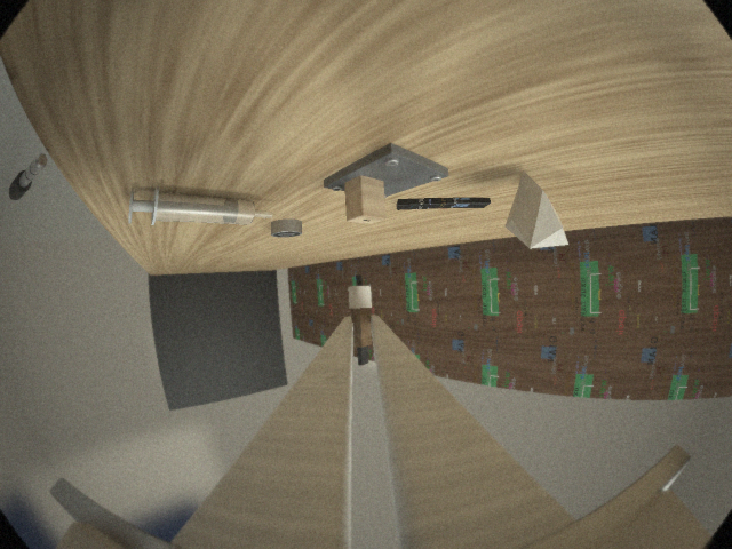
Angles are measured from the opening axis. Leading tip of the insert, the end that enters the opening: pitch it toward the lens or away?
Toward the lens

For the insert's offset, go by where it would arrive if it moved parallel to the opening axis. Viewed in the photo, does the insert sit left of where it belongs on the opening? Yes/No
Yes
